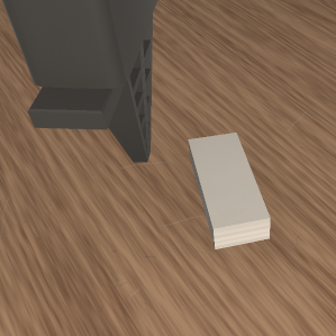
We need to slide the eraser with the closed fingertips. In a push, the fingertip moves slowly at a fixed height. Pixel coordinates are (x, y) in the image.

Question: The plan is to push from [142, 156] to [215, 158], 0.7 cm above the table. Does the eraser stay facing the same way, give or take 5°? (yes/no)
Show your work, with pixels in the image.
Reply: In the image, it goes mostly right.
The center of mass is at [226, 186].
The push's line passes above the center of mass.
Pushing right, above the center of mass, turns it clockwise.
Answer: no
